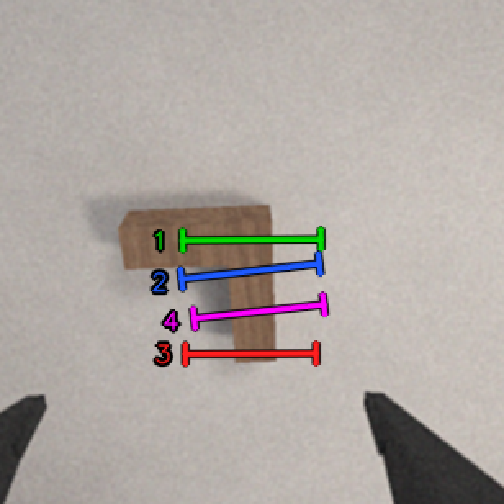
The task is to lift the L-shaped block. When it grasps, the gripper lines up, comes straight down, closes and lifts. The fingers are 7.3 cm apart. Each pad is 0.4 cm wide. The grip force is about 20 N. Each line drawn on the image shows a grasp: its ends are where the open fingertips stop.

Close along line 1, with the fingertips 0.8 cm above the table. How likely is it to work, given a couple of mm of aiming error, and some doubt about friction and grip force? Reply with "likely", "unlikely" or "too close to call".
unlikely
